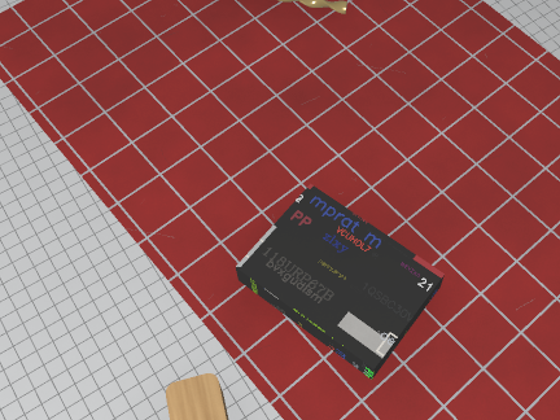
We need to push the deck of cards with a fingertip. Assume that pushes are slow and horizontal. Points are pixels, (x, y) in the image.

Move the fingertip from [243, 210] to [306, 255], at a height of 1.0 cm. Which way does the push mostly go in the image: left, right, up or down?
right

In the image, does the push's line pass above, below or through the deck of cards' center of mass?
Through it

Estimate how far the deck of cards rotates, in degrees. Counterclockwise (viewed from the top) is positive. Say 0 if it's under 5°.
0
